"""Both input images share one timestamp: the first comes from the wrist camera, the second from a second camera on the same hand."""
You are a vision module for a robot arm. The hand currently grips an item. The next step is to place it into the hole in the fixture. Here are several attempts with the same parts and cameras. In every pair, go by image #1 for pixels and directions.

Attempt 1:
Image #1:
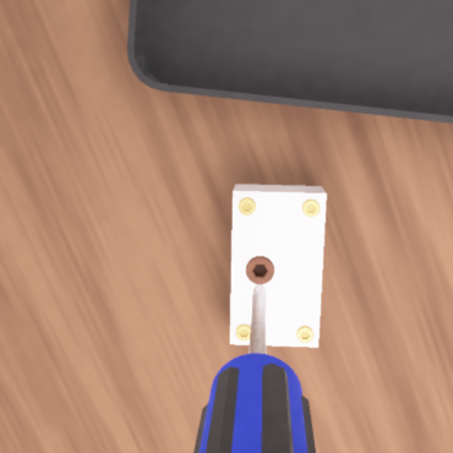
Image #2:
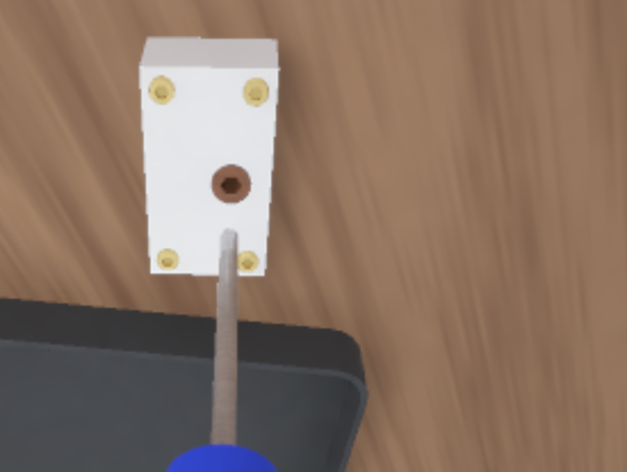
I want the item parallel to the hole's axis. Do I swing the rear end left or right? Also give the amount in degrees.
0°
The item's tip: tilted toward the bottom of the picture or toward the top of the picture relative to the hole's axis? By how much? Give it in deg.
0°
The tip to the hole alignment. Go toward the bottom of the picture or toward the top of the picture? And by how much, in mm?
0.0 mm
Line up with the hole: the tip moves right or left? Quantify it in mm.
0.0 mm
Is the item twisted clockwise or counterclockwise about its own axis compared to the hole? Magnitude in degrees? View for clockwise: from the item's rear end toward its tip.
0°

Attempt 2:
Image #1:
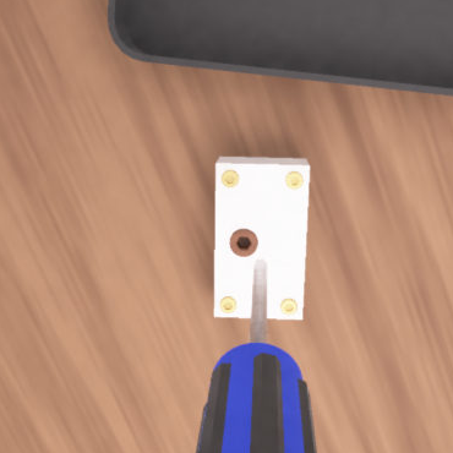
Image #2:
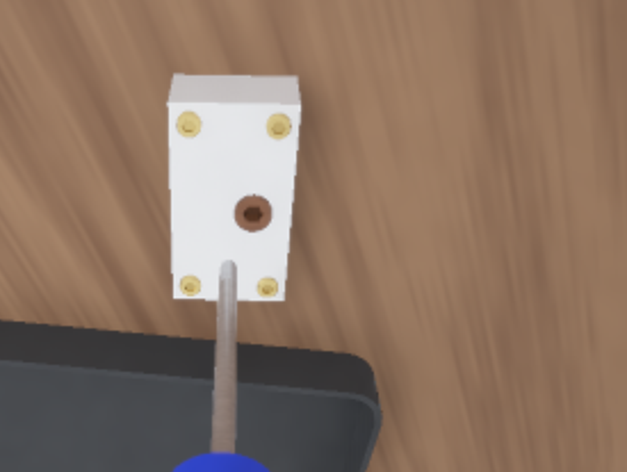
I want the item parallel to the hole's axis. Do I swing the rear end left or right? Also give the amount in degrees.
0°
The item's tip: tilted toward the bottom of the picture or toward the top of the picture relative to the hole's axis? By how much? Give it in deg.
2° up
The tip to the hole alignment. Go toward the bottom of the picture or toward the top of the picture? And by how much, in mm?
0.0 mm
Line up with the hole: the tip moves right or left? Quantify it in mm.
6.7 mm left
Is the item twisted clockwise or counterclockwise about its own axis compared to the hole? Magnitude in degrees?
10° counterclockwise

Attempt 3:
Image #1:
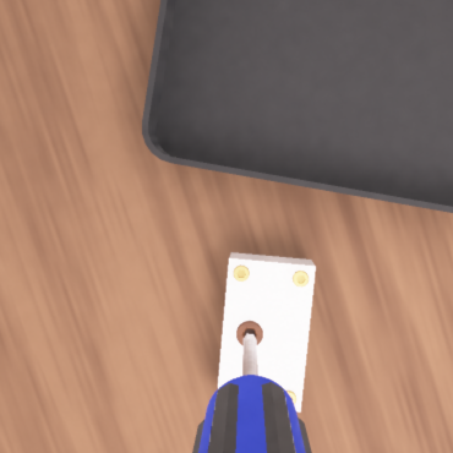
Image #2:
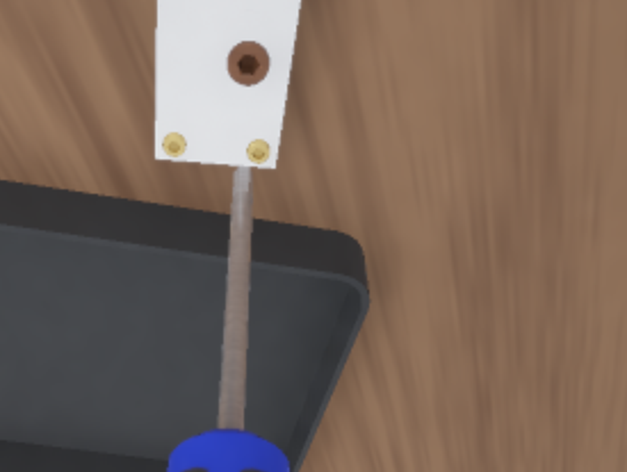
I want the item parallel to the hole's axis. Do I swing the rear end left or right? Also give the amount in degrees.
1° left
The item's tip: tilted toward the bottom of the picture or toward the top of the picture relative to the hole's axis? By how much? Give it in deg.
2° down
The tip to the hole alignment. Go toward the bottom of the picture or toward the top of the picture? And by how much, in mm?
7.3 mm down
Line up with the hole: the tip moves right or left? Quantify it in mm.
0.5 mm left
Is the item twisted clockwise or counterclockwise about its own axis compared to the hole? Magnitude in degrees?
1° clockwise

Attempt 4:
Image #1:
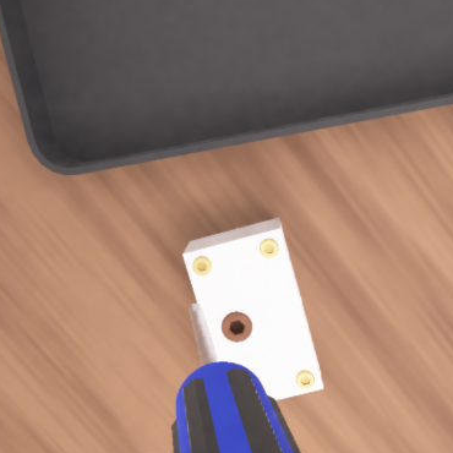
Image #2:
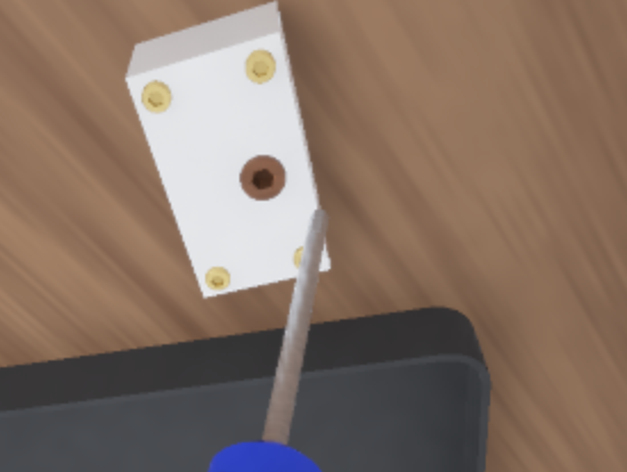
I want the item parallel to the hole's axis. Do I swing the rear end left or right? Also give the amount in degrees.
9° left
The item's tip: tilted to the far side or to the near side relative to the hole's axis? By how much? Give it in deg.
5° to the far side
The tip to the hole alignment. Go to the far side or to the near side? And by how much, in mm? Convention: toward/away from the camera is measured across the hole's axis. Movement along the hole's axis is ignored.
4.8 mm to the far side
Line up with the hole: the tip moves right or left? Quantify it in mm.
15.5 mm right
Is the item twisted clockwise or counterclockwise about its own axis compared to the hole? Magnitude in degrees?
11° clockwise

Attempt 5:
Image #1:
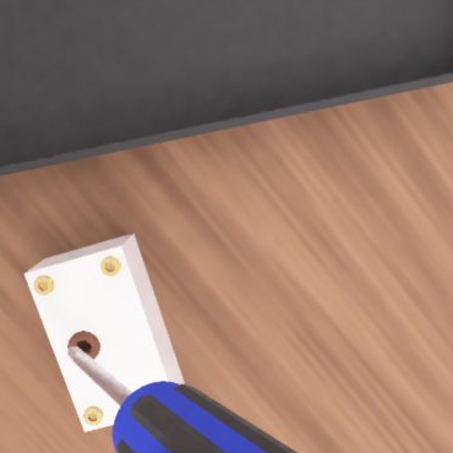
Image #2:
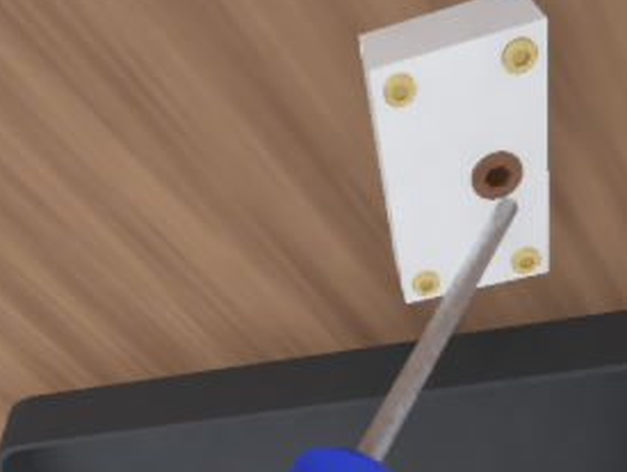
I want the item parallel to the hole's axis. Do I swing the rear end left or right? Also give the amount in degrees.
29° left
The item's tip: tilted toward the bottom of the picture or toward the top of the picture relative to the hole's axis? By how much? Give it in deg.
8° down
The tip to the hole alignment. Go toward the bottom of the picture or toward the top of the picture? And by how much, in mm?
1.9 mm down
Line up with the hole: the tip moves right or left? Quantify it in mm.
0.7 mm right
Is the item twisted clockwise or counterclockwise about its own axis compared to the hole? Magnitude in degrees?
18° clockwise
